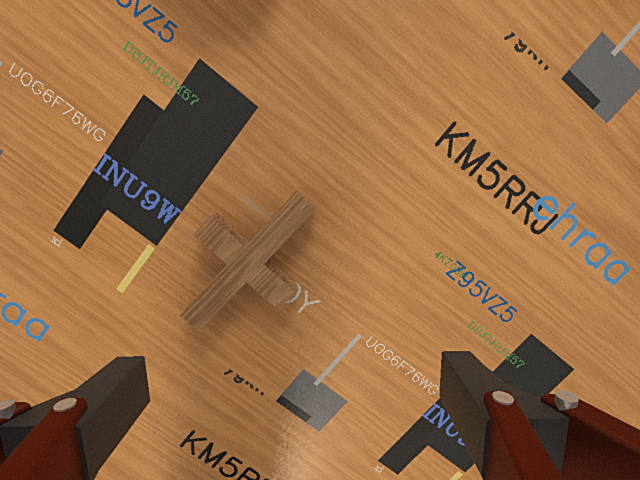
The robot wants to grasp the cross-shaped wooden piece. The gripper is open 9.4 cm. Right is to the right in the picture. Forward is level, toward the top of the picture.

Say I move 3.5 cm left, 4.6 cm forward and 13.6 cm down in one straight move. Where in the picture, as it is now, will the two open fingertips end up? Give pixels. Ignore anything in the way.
[186, 199] and [325, 196]

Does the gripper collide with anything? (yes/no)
no
